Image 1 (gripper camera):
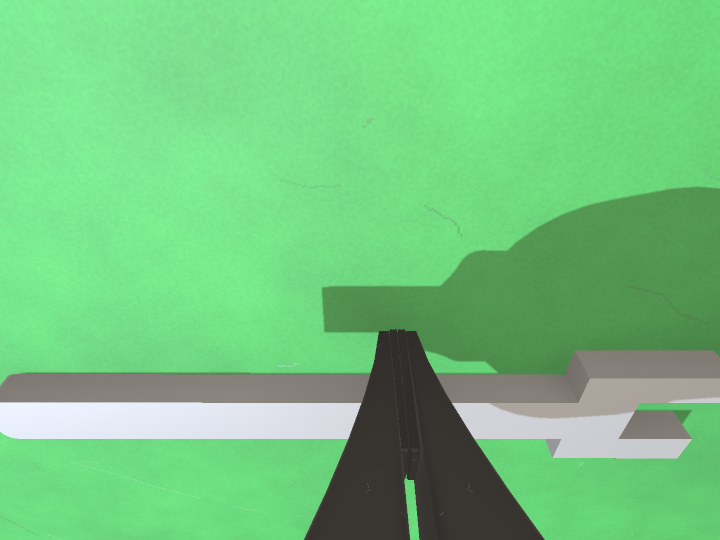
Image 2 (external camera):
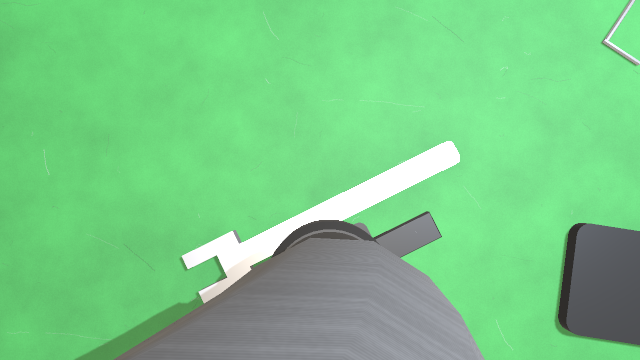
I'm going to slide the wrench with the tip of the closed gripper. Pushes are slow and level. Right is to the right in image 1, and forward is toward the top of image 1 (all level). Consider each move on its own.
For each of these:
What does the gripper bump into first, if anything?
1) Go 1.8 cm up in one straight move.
Nothing
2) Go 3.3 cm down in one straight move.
The table
